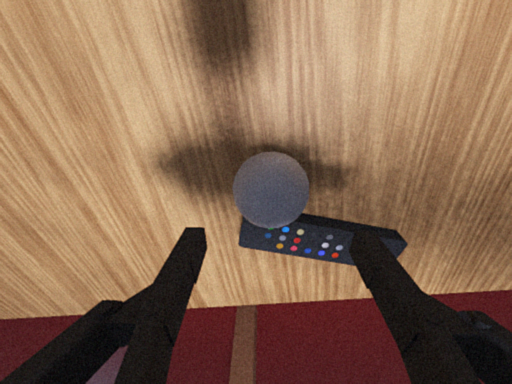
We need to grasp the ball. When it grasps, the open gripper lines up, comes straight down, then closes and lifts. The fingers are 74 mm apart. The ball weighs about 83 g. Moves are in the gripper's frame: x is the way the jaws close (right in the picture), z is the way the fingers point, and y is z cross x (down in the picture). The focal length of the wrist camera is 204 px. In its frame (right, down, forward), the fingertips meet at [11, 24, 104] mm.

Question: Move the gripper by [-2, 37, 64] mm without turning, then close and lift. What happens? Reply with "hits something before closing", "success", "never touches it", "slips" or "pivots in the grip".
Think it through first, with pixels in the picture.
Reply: Open fingertips: [225, 219] and [310, 220]
Their height above the table: 42 mm
Way in: clear.
The fingers overlap it by 17 mm from their tips.
They meet a corner or a slope.
That's too steep for friction to hold.
Answer: slips
